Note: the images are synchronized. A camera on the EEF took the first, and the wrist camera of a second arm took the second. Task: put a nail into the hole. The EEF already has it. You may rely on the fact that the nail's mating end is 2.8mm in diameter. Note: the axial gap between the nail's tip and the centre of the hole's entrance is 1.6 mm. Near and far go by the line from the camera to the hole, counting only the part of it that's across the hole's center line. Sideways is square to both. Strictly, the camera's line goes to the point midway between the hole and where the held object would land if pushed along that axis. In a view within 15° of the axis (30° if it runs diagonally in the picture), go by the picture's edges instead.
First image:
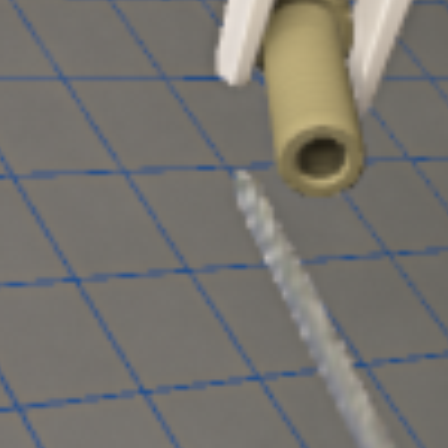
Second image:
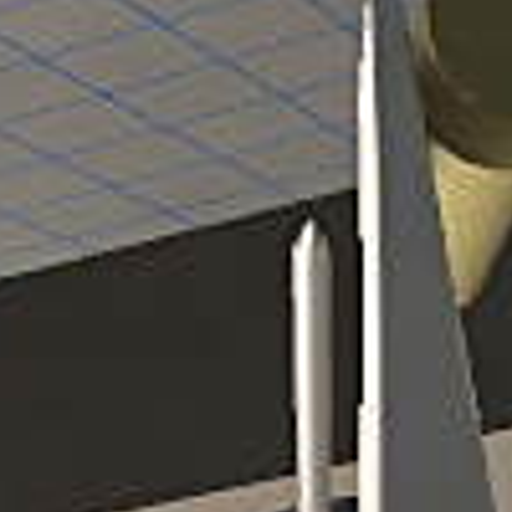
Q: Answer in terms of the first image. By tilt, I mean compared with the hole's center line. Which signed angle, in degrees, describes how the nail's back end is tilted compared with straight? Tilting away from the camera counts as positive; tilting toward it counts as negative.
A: -3°
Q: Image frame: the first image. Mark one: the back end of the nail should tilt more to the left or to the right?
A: left
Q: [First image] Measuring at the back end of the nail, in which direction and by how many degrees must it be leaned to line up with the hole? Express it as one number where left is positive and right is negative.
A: +10°
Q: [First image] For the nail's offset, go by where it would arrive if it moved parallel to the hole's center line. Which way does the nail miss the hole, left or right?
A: left
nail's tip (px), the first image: [238, 172]
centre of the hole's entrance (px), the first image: [321, 161]
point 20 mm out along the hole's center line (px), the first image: [340, 274]
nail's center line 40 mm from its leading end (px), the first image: [346, 387]
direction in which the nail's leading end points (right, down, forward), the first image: [-0.18, -0.39, 0.90]
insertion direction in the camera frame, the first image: [-0.01, -0.47, 0.88]
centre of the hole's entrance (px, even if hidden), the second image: [425, 254]
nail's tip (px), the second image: [310, 221]
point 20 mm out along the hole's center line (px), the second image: [381, 358]
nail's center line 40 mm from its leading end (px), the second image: [313, 479]
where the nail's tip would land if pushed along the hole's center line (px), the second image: [313, 212]
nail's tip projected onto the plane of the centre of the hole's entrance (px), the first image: [237, 164]
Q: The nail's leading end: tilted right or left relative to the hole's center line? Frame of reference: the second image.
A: left
